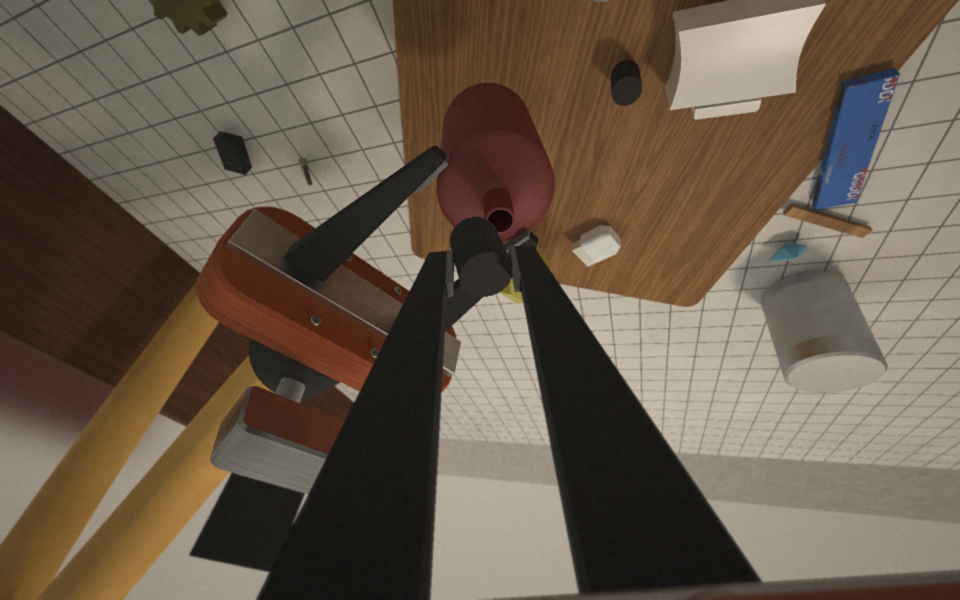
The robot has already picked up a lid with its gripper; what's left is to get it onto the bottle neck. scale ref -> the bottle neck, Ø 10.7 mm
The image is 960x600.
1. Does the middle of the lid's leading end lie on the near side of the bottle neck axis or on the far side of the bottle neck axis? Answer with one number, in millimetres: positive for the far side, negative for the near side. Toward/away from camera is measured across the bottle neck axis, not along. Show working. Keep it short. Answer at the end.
Leading end at (473, 238), bottle neck at (500, 221)
Gap along the axis ≈ 11.2 mm
Pushed straight on, it lands at (473, 221)
Its miss has a component of 2.4 px to the near side
Scale that way ≈ 2.55 px/mm
Offset = 2.4 / 2.55 = 0.9 mm
Answer: -0.9
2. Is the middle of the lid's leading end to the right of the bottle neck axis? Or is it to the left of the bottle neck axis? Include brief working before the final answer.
Leading end at (473, 238), bottle neck at (500, 221)
Gap along the axis ≈ 11.2 mm
Pushed straight on, it lands at (473, 221)
Its miss has a component of 27.1 px left
Scale that way ≈ 2.87 px/mm
Offset = 27.1 / 2.87 = 9.4 mm
Answer: left
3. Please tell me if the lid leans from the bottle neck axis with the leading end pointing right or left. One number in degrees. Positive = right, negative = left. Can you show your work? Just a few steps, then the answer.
Leading end at (473, 238)
20 mm back along its center line: (486, 274)
If it were straight, that would be at (475, 275)
The difference has a component of 10.8 px right
At about 3.44 px/mm, that's 10.8 / 3.44 = 3.1 mm
Its back end leans asin(3.1 / 20) = 9° that way, so its leading end points left
Answer: -9
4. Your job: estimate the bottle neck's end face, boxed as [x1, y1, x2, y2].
[484, 207, 515, 234]
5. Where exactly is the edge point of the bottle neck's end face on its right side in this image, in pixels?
(515, 219)
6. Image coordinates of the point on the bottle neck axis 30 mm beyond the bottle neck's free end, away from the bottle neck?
(507, 272)
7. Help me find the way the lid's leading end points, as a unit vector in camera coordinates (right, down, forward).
[-0.19, -0.63, 0.75]
